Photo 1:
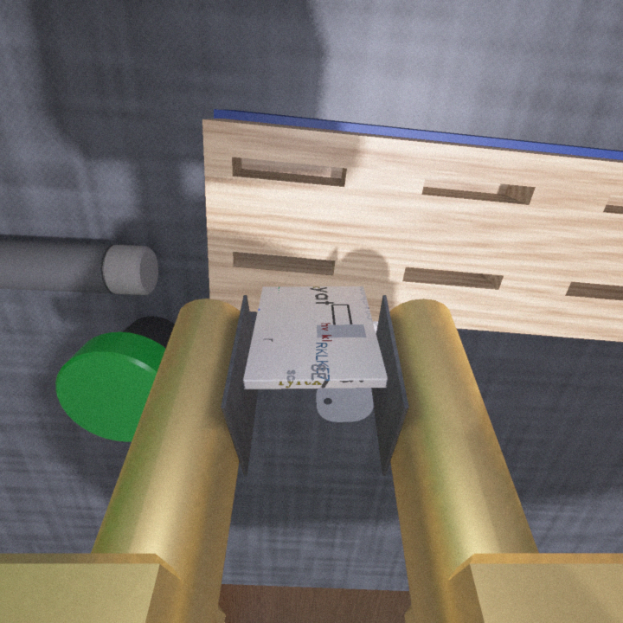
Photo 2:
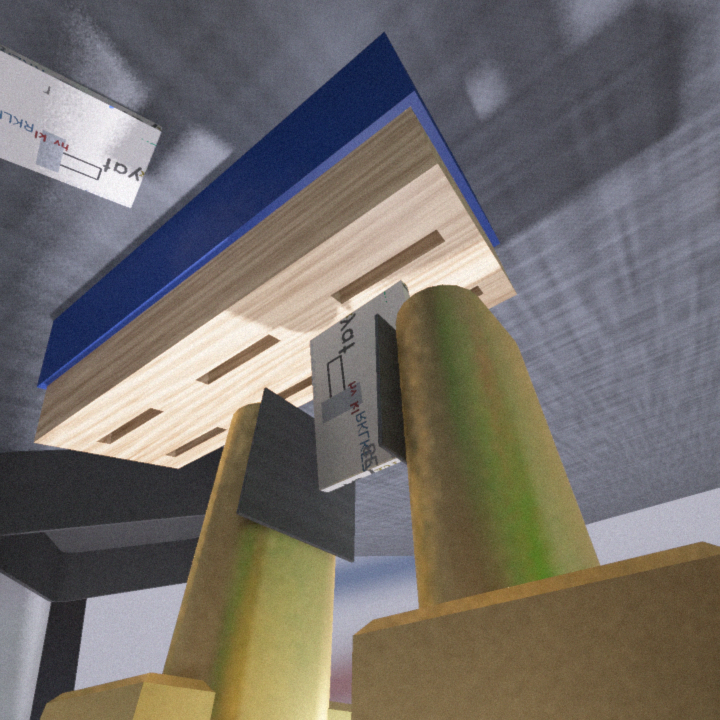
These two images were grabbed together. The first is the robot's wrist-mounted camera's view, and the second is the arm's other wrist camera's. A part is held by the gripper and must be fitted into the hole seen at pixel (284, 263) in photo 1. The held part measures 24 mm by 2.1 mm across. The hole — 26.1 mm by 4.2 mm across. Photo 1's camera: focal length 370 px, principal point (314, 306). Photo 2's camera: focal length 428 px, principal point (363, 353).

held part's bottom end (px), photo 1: (313, 289)
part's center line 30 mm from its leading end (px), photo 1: (315, 376)
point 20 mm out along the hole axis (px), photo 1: (276, 298)
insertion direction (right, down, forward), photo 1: [0.00, -0.46, 0.89]
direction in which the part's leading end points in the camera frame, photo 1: [-0.02, -0.53, 0.85]
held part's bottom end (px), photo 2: (355, 313)
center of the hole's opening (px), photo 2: (385, 269)
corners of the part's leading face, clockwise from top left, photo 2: (309, 339), (400, 278), (407, 284), (316, 343)
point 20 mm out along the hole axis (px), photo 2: (409, 348)
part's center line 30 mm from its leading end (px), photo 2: (376, 456)
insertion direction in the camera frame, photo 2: [-0.19, -0.83, 0.53]
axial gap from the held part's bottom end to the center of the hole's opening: 8.6 mm
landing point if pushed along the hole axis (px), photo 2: (348, 282)
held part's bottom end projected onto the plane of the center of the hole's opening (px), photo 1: (313, 276)

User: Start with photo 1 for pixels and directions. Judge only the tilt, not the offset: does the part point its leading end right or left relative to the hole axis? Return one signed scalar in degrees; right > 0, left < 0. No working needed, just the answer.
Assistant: -1

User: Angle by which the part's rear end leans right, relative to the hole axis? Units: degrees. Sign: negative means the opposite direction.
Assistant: 1

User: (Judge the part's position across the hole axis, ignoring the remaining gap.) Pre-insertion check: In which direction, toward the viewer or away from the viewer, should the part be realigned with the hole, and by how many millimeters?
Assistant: Toward the viewer, 2.5 mm

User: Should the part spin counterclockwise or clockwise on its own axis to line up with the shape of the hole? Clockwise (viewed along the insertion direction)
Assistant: clockwise

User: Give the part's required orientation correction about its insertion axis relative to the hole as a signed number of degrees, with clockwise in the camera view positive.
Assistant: 5°

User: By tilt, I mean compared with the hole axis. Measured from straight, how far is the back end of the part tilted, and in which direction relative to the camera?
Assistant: 4°, away from the camera

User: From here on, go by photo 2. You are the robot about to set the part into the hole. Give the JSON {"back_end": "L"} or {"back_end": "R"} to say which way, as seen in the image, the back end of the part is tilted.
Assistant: {"back_end": "L"}

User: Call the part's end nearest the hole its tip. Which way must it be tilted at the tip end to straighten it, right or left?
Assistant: left
